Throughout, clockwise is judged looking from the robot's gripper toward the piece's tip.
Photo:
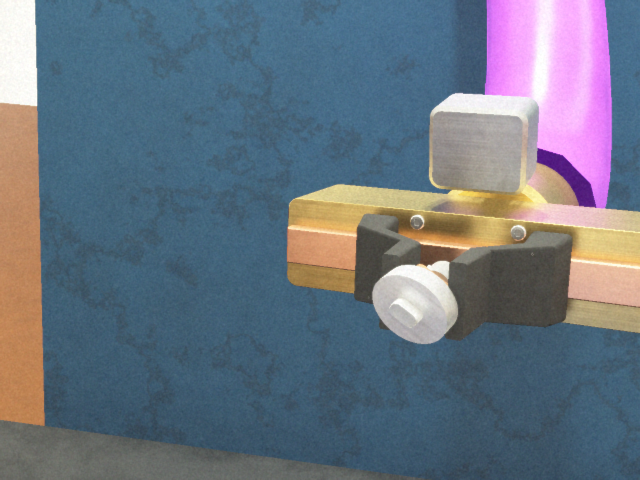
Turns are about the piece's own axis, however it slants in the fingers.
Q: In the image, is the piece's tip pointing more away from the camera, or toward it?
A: Toward
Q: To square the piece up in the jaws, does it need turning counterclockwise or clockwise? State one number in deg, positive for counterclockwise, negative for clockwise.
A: -32
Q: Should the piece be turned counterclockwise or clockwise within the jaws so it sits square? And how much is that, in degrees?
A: Clockwise, 32°
